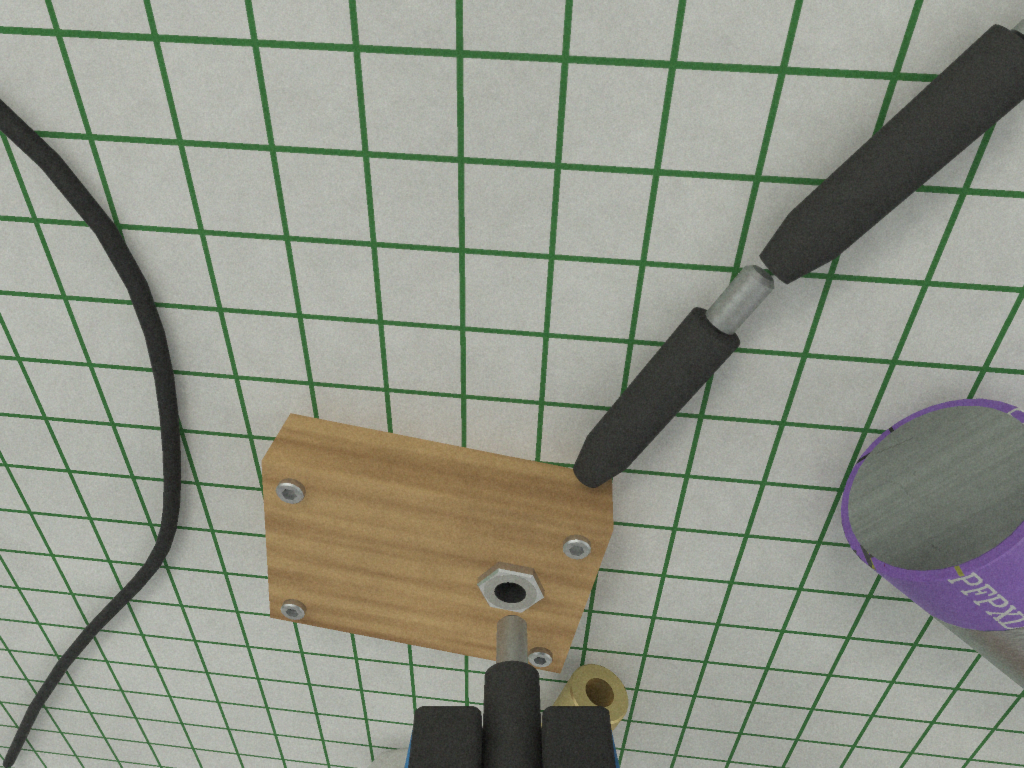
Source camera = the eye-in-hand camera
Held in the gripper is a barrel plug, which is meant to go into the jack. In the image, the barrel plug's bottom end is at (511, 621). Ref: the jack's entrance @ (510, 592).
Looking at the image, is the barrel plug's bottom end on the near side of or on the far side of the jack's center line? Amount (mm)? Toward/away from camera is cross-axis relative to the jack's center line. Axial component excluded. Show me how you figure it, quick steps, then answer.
Tip at (511, 621), jack at (510, 592)
Gap along the axis ≈ 7.7 mm
Pushed straight in, it lands at (516, 587)
Its miss has a component of 6.1 px to the near side
Scale that way ≈ 3.37 px/mm
Offset = 6.1 / 3.37 = 1.8 mm
=> Near side, 1.8 mm

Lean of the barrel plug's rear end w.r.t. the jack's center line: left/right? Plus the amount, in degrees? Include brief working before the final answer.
Tip at (511, 621)
20 mm back along its center line: (511, 728)
If it were straight, that would be at (499, 727)
The difference has a component of 12.7 px right
At about 6.29 px/mm, that's 12.7 / 6.29 = 2.0 mm
Its rear end leans asin(2.0 / 20) = 6° that way, so its tip points left
=> Right, 6 degrees
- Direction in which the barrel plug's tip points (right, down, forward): [0.00, -0.57, 0.82]
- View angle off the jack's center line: 52 degrees
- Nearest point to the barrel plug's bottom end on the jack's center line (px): (505, 626)
